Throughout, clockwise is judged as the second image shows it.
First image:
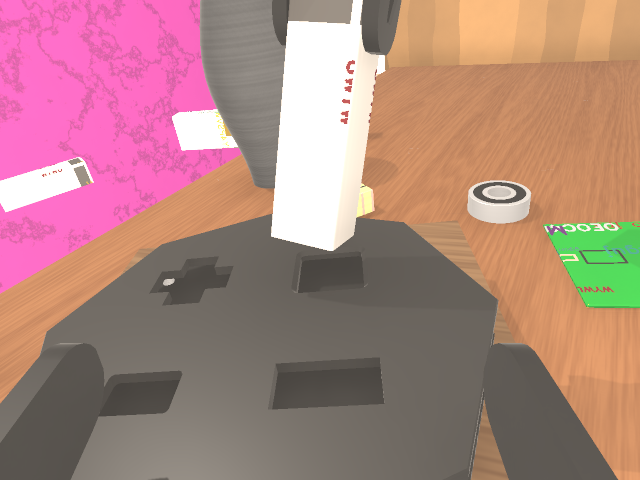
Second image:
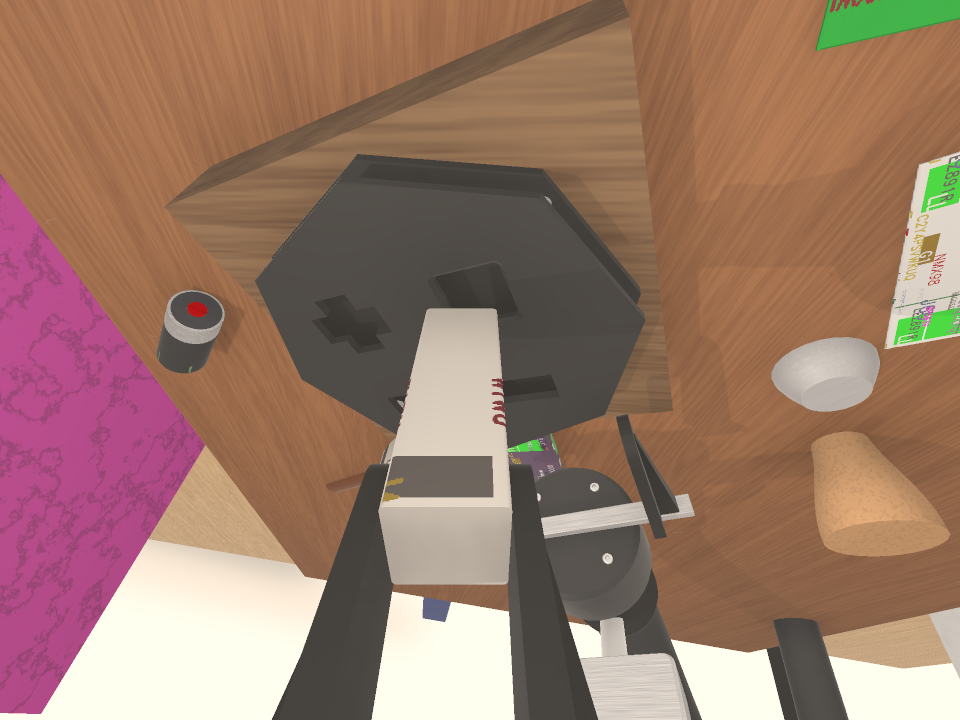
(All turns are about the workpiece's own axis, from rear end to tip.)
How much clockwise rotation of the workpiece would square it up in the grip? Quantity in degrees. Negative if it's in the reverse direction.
0
